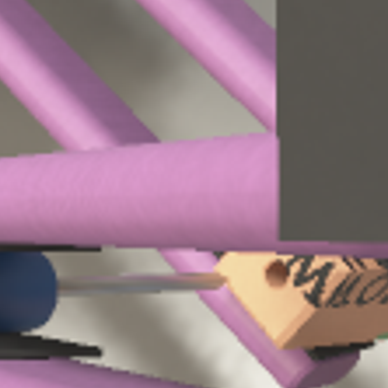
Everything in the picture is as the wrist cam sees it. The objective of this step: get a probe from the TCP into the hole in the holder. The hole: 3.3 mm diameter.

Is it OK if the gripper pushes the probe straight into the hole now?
Yes. It's lined up and straight, so push it straight in.

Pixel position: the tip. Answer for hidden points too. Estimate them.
[230, 280]

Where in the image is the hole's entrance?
[275, 275]

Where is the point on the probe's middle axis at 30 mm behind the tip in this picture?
[67, 287]

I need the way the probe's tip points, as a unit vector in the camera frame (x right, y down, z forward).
[0.70, 0.02, 0.71]

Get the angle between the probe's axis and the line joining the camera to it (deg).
34.5°

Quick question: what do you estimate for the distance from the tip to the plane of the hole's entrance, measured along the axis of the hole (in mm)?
9.6 mm

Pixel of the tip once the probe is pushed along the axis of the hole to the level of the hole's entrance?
[275, 278]

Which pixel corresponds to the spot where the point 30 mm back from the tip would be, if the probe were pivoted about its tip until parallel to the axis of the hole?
[67, 287]
